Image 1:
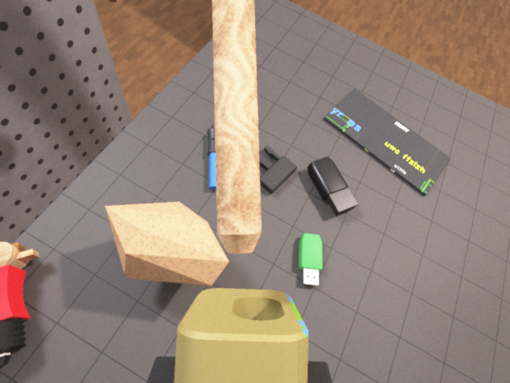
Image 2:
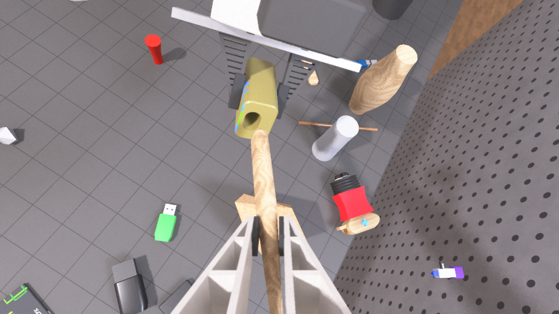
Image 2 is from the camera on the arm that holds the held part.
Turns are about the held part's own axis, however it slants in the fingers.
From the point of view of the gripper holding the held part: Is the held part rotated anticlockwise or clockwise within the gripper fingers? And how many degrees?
19° clockwise

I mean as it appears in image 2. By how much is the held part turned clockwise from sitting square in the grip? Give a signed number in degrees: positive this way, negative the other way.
19

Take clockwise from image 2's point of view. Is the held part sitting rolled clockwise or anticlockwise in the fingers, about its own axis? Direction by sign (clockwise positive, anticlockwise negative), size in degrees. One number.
19
